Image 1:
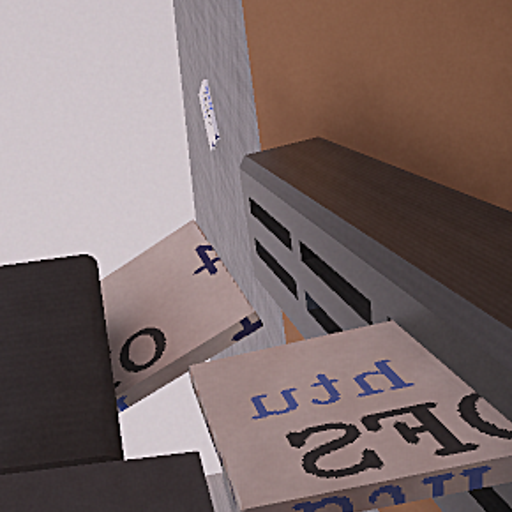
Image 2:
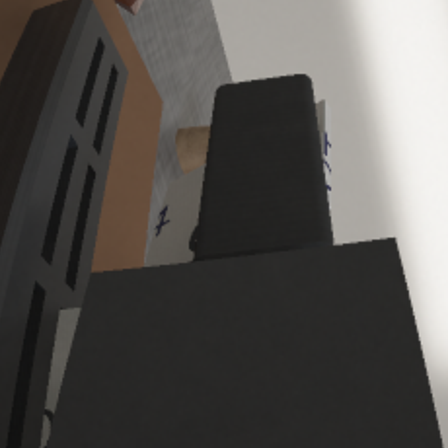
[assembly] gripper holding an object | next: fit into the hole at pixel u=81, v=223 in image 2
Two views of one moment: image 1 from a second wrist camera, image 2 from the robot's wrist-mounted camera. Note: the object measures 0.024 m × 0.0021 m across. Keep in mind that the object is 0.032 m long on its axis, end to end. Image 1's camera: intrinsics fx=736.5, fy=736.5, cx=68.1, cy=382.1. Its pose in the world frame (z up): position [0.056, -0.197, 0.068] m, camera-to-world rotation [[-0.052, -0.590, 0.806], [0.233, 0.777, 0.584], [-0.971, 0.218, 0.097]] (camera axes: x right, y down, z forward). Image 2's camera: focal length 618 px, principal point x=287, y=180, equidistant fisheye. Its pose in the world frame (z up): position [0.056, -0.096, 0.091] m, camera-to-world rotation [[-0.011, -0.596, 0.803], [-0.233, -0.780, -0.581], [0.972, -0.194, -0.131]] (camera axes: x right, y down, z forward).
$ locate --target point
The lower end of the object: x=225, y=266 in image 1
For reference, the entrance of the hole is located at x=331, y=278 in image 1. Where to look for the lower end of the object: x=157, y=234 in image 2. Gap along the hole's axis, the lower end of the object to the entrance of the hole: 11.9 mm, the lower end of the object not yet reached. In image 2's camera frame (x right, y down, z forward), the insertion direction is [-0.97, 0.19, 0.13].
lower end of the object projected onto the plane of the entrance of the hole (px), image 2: x=93, y=246
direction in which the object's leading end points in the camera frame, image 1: [0.82, -0.52, -0.24]
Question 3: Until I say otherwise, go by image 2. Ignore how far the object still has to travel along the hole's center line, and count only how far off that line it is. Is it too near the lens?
No
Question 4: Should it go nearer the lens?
Yes
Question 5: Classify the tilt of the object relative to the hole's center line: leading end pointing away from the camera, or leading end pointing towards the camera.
away
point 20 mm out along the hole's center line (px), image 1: x=161, y=317
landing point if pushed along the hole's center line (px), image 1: x=331, y=241
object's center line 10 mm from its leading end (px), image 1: x=150, y=313
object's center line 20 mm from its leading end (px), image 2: x=257, y=183
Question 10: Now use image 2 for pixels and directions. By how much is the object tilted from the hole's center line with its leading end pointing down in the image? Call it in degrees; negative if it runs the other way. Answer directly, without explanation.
14
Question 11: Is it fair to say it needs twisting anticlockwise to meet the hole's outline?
Yes
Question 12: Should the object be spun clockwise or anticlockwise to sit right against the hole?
anticlockwise
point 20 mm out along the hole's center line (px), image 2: x=195, y=200
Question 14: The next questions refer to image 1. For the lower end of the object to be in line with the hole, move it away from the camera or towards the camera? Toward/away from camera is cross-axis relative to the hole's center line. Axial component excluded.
away
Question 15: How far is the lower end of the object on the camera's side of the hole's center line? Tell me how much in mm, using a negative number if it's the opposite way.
2.9
